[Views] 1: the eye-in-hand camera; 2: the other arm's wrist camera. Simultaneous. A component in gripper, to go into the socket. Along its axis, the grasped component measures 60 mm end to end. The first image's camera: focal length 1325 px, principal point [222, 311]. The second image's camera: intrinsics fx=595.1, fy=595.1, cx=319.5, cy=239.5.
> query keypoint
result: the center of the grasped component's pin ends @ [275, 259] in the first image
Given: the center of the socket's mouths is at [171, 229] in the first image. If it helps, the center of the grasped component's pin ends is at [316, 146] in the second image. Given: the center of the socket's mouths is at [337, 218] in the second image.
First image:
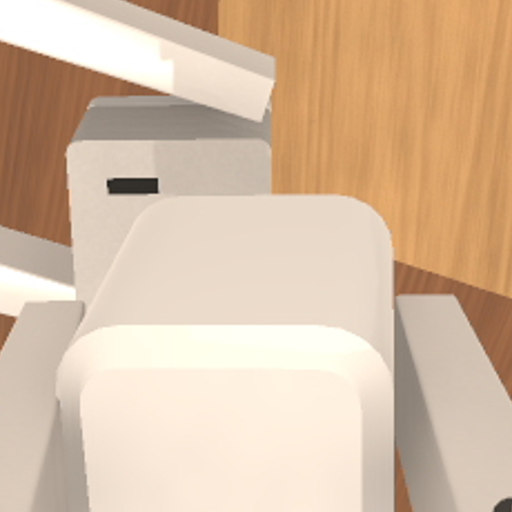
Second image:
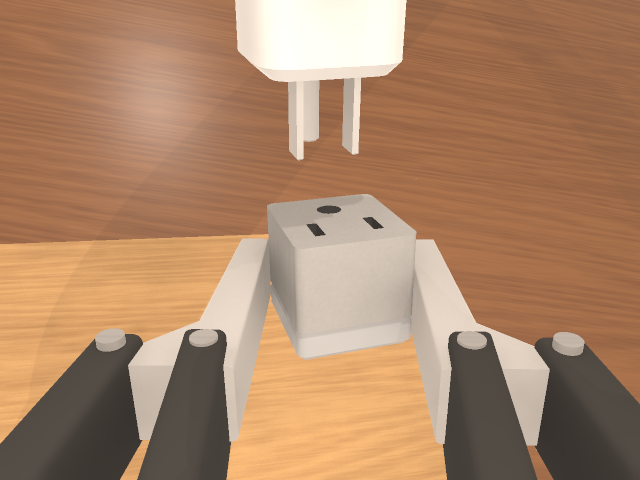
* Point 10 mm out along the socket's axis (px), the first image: [166, 254]
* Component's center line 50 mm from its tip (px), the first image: [235, 442]
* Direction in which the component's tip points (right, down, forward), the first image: [0.11, -0.39, 0.91]
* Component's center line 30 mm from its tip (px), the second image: [317, 8]
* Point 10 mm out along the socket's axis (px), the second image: [337, 173]
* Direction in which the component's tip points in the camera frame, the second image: [-0.01, 0.89, 0.45]
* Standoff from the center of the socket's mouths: 12.5 mm
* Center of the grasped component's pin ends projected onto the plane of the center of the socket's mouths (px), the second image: [317, 198]
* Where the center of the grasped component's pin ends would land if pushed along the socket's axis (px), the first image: [274, 226]
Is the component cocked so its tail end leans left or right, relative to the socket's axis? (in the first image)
Left
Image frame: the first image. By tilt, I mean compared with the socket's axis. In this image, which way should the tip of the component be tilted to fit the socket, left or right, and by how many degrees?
Left, 4.6 degrees
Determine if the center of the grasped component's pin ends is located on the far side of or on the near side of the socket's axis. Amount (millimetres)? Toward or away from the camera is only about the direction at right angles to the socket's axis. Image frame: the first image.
Near side, 1.9 mm
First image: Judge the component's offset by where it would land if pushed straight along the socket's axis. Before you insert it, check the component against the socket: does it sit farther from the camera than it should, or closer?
Closer
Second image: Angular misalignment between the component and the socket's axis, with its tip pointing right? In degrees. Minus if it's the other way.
-1.1
